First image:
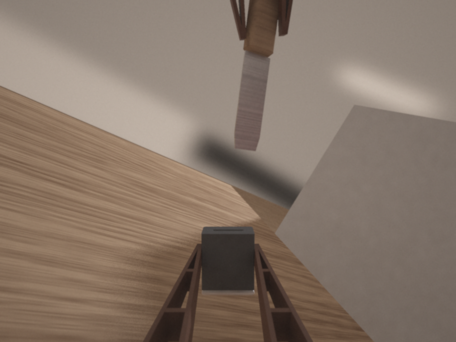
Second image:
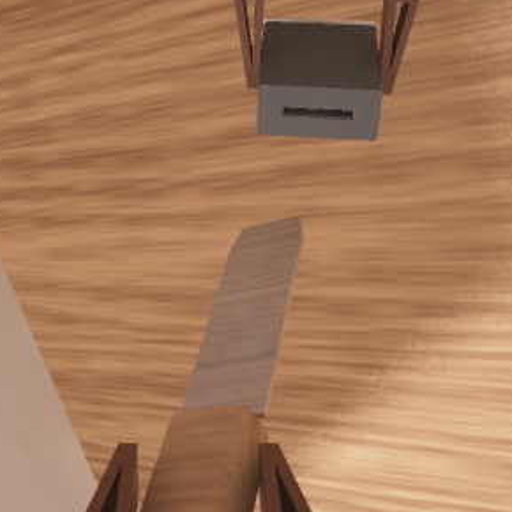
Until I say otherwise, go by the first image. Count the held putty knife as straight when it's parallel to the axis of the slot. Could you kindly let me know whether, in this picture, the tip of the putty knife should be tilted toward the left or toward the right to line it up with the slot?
The tip should be tilted toward the right.
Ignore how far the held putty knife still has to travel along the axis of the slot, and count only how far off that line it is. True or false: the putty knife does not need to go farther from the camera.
False
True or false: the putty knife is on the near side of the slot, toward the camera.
True
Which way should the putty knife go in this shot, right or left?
It should go left.
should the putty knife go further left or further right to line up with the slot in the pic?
further left
